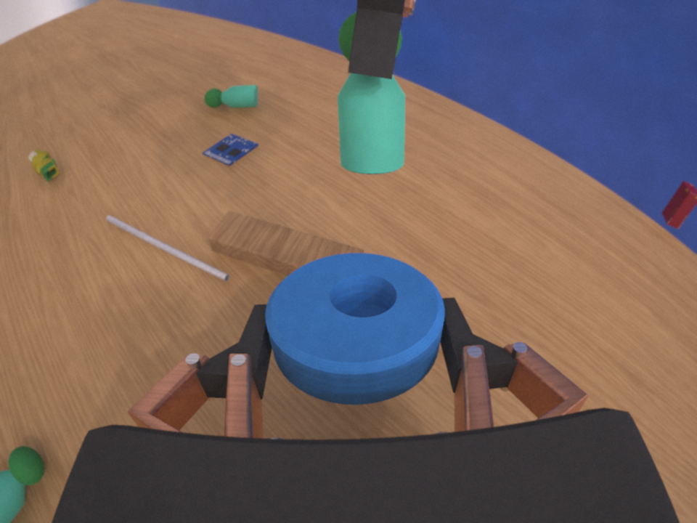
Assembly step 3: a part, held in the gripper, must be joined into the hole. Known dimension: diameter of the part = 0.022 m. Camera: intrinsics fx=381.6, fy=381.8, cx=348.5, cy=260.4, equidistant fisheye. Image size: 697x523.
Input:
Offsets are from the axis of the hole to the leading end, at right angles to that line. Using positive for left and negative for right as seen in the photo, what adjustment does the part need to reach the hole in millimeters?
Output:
+3.5 mm
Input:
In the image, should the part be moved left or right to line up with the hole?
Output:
Left
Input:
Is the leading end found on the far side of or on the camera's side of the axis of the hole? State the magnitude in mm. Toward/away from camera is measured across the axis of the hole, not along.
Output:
27.3 mm to the far side
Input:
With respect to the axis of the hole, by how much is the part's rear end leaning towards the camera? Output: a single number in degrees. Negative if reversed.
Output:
0
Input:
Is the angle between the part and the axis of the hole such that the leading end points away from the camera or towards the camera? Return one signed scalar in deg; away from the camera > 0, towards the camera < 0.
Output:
0
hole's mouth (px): (363, 294)
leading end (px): (372, 163)
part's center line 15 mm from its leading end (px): (371, 121)
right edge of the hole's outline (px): (396, 294)
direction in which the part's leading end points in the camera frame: [0.03, 0.83, 0.56]
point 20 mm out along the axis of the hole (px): (362, 243)
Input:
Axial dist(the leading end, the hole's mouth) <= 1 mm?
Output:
no
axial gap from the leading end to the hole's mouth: 35.6 mm
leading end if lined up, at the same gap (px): (361, 196)
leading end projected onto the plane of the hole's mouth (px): (372, 249)
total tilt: 0°
